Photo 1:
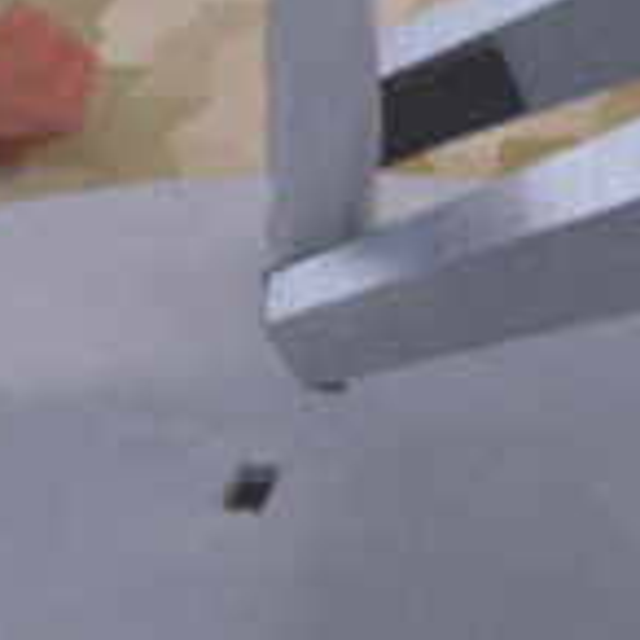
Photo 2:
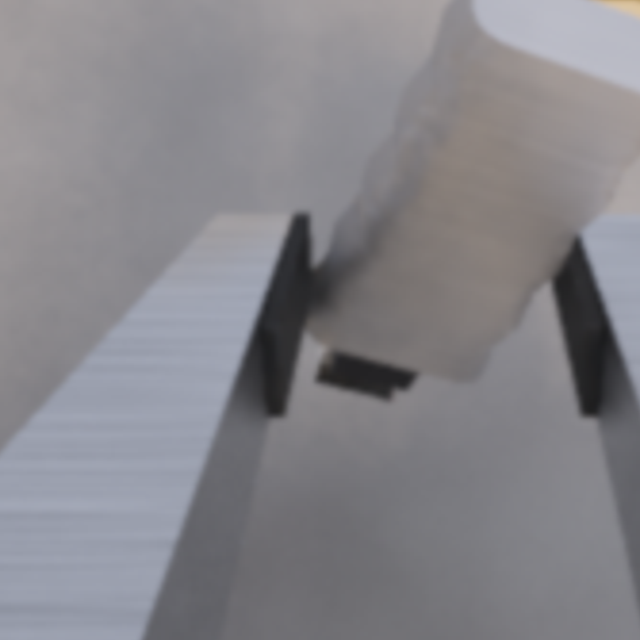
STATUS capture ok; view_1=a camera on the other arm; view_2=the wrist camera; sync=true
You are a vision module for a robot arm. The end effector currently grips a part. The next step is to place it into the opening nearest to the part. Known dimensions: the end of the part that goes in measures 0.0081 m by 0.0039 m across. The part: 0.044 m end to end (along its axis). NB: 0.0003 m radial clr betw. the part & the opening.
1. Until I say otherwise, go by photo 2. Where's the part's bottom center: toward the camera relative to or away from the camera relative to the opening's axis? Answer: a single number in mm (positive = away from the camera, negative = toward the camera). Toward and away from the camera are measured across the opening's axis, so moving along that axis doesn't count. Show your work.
Photo 2: bottom at (369, 367), opening at (356, 374)
Photo 1: bottom at (327, 380), opening at (250, 486)
Let g be the gap along the axis, d the offset away from photo 2's camera, and s the offset to the right in photo 2
s ≈ 1.1 mm
In photo 2 it looks 1.0 mm out along the axis: 0.64 g + 0.77 d = 1.0
In photo 1 it looks 8.9 mm across the axis (right is positive): -0.96 d + 0.26 s = 8.9
Solving: g = 12.4 mm, d = -9.0 mm
Answer: -9.0
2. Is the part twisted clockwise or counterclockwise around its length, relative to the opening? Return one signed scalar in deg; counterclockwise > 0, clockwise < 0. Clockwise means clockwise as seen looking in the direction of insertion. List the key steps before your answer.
Across its bottom, its midline runs from (332, 357) to (405, 376)
Matched to the opening, that would run from (333, 352) to (404, 381)
So it's rolled about 10° counterclockwise
Answer: 10
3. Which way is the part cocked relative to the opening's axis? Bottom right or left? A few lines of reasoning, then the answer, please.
Bottom at (369, 367)
30 mm back along its center line: (496, 162)
If it were straight, that would be at (420, 131)
The difference has a component of 81.3 px right
At about 12.28 px/mm, that's 81.3 / 12.28 = 6.6 mm
Its tail end leans asin(6.6 / 30) = 13° that way, so its bottom points left
Answer: left
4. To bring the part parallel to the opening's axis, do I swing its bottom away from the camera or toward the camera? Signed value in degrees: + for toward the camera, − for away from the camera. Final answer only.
2
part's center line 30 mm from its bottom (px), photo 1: (324, 66)
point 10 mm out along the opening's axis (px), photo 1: (239, 401)
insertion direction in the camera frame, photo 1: [0.01, 0.76, 0.65]
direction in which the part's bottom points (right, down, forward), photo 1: [-0.04, 0.88, 0.47]
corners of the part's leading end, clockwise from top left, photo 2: (333, 342), (405, 361), (404, 391), (330, 372)
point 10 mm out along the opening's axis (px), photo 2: (369, 314)
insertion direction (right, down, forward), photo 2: [-0.18, 0.69, 0.70]
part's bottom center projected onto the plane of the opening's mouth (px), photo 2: (353, 439)
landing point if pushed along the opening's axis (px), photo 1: (336, 484)
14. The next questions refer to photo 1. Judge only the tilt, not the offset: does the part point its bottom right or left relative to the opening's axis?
left
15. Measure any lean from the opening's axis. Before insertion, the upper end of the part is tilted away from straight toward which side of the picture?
Right
